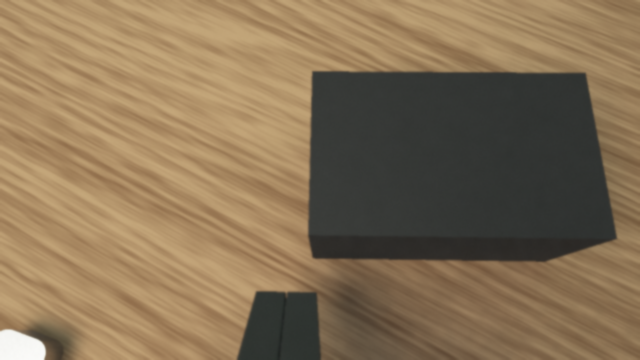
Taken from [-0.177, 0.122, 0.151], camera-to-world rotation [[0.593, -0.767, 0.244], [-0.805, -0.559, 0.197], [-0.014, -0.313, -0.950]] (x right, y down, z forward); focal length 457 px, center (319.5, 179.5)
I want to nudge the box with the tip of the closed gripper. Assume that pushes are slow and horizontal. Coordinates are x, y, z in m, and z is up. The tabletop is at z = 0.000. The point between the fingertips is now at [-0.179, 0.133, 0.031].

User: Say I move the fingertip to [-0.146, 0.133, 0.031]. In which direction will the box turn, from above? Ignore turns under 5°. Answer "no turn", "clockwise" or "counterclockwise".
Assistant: clockwise
